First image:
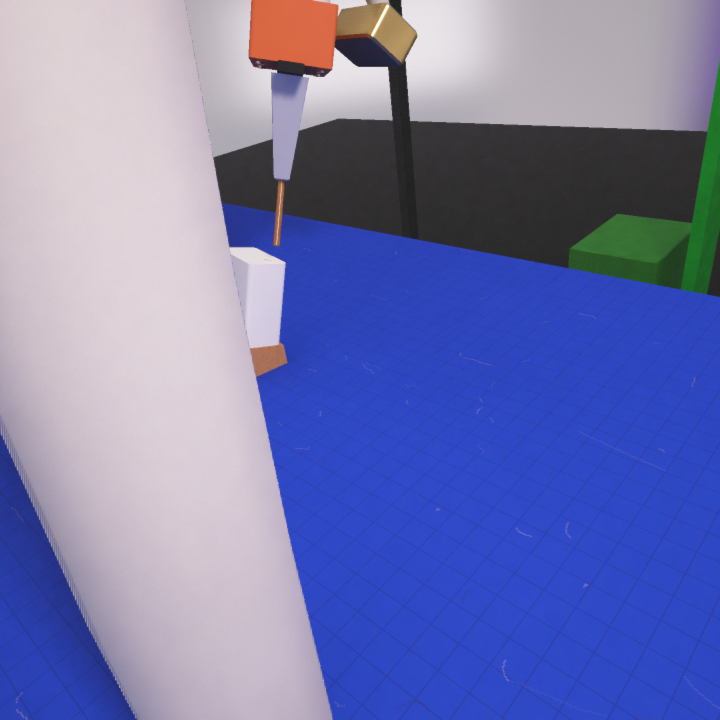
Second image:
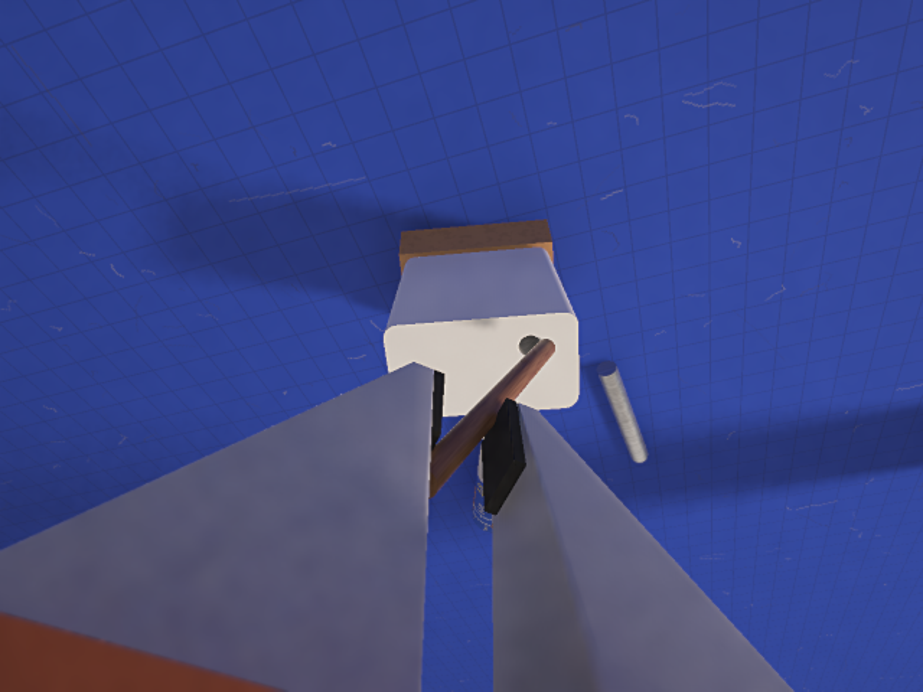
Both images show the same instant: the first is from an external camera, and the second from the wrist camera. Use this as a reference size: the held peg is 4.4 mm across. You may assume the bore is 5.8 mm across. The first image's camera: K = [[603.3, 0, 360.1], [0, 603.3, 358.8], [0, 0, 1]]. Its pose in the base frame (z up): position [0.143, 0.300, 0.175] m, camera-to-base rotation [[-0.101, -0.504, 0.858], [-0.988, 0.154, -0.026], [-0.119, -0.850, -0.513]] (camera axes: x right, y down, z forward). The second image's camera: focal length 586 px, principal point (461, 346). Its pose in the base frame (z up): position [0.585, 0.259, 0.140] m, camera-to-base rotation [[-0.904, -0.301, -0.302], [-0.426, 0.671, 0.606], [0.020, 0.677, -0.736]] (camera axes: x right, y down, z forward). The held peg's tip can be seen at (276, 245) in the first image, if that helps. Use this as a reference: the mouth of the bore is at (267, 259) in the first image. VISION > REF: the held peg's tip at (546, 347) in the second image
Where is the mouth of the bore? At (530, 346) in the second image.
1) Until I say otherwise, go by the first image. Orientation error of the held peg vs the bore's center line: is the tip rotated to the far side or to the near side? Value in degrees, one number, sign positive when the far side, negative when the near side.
-23
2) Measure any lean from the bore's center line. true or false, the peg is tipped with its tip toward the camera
true
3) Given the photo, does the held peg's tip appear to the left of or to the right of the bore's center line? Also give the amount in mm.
5 mm right
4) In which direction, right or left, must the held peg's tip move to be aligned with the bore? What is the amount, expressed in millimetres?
5 mm left
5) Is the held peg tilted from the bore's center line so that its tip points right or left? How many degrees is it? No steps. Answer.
1° left
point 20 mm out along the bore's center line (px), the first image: (269, 229)
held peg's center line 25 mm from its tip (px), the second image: (516, 380)
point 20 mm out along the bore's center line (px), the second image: (539, 386)
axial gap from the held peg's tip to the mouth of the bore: 10 mm
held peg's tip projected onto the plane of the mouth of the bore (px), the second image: (541, 330)
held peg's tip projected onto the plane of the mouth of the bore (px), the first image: (275, 260)
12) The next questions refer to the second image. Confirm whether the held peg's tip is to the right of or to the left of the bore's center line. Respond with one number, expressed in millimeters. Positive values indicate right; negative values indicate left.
+4
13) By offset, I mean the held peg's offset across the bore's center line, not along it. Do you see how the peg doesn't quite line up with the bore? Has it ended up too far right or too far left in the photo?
It's ended up too far right.
